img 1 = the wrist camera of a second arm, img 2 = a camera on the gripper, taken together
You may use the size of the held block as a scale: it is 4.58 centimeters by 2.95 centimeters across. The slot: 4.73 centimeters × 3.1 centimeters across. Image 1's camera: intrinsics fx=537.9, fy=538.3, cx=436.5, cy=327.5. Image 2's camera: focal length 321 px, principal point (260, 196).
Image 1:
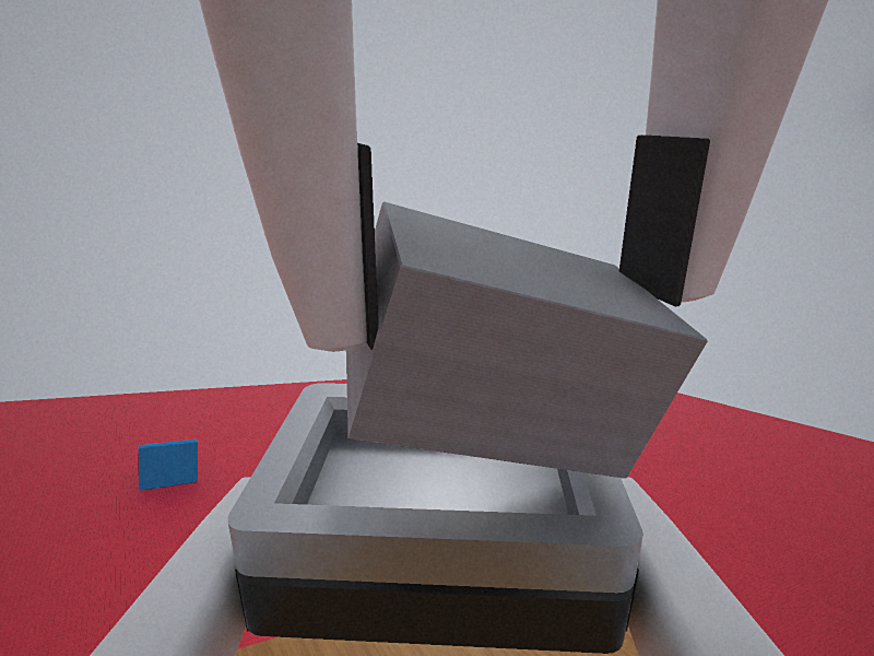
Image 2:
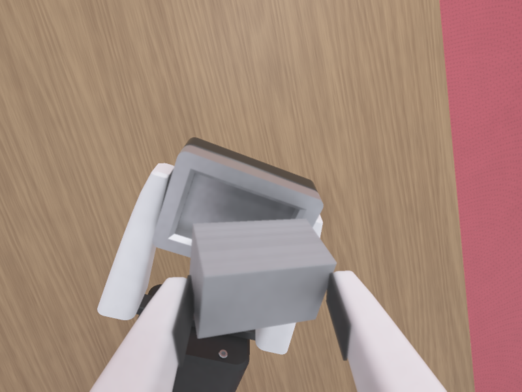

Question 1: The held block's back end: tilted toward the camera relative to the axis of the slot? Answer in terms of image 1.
yes

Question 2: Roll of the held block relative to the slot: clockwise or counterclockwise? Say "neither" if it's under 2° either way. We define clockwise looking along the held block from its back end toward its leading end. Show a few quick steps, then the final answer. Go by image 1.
Across its leading end, its midline runs from (346, 381) to (588, 423)
Matched to the slot, that would run from (349, 364) to (597, 441)
So it's rolled about 13° counterclockwise
Answer: counterclockwise

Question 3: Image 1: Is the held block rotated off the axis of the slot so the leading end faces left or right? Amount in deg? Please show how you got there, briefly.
Leading end at (475, 403)
20 mm back along its center line: (517, 302)
If it were straight, that would be at (479, 294)
The difference has a component of 38.2 px right
At about 6.27 px/mm, that's 38.2 / 6.27 = 6.1 mm
Its back end leans asin(6.1 / 20) = 18° that way, so its leading end points left
Answer: left, 18°

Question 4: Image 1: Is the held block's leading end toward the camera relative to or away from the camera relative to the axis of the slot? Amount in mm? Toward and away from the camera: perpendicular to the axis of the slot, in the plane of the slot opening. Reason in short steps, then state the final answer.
Image 1: leading end at (475, 403), slot at (438, 445)
Image 2: leading end at (247, 249), slot at (236, 224)
Let g be the gap along the axis, d the offset away from image 1's camera, and s the offset to the right in image 1
s ≈ 6.6 mm
In image 1 it looks 7.2 mm out along the axis: 0.83 g + 0.56 d - 0.02 s = 7.2
In image 2 it looks 10.0 mm out along the axis: 0.5 g - 0.84 d + 0.22 s = 10.0
Solving: g = 11.2 mm, d = -3.5 mm
Answer: toward, 3.5 mm

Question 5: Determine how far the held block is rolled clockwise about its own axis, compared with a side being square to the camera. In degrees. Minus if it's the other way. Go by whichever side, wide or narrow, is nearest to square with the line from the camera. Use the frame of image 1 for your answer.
-25

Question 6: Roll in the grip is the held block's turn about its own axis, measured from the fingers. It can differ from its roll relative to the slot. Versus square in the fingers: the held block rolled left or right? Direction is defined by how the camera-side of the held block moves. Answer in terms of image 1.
left
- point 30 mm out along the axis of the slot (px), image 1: (438, 294)
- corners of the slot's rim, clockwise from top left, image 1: (333, 401), (553, 407), (581, 506), (290, 495)
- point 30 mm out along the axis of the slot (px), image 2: (232, 267)
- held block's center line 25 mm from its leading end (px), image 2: (266, 297)
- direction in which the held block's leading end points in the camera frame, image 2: [-0.29, -0.53, 0.80]
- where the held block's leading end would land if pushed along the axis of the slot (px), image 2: (247, 235)
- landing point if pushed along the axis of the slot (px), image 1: (474, 457)

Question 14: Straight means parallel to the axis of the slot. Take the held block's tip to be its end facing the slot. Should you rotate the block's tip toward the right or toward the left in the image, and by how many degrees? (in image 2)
Toward the right, 16°
